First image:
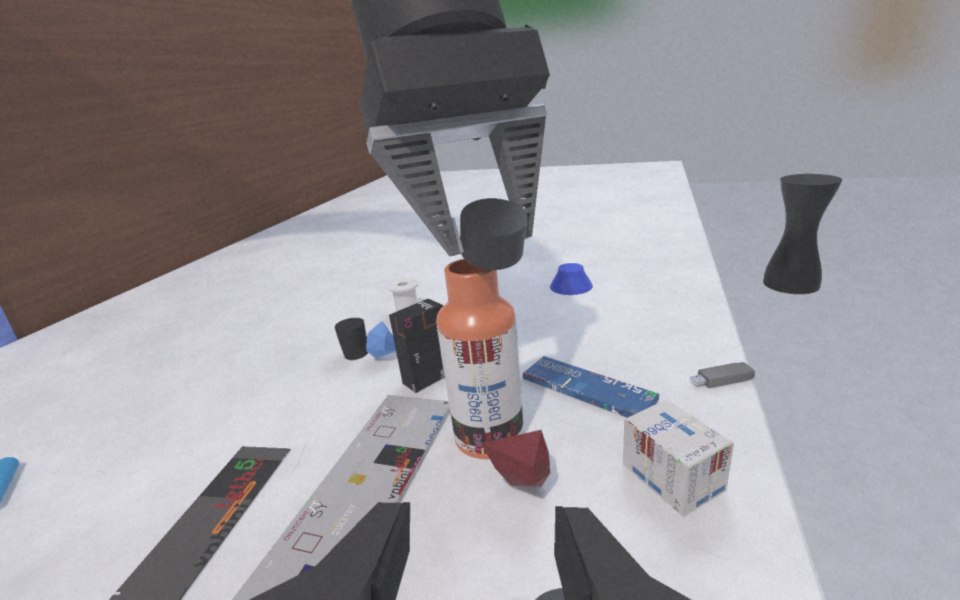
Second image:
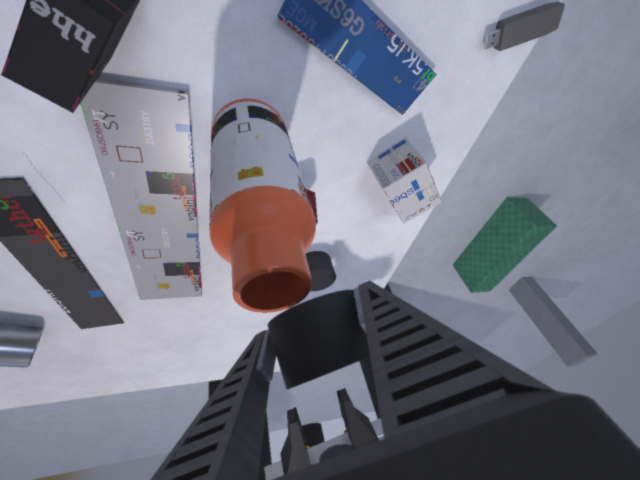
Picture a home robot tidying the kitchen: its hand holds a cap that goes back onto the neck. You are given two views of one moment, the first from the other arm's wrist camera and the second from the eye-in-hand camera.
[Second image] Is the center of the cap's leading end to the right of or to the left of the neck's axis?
Right
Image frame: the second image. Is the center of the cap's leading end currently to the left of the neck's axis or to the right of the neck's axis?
Right
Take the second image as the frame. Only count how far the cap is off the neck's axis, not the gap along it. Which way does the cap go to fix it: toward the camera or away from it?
Toward the camera, 2 mm.
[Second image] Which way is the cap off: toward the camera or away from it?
Away from the camera, 2 mm.
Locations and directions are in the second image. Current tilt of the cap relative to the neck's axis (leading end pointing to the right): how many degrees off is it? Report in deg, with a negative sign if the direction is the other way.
-7
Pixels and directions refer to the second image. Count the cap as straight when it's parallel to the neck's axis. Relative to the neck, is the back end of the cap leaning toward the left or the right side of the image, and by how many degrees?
Toward the right side, 7 degrees
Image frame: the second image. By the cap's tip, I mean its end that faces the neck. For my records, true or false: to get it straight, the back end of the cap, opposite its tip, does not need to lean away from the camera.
True
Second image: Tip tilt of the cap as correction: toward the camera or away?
As correction, the tip should be tilted 19° away from the camera.
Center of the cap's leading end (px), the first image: [491, 250]
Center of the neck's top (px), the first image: [470, 266]
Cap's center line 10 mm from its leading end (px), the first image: [492, 233]
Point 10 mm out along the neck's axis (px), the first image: [468, 247]
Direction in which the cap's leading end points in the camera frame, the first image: [-0.03, 0.72, 0.70]
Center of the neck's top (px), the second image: [273, 292]
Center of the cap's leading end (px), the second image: [312, 308]
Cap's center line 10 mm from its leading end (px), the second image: [323, 338]
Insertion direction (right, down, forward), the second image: [-0.22, -0.71, 0.66]
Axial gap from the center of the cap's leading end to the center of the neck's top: 8 mm
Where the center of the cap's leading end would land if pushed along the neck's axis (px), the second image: [308, 288]
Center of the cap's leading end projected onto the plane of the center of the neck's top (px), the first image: [493, 265]
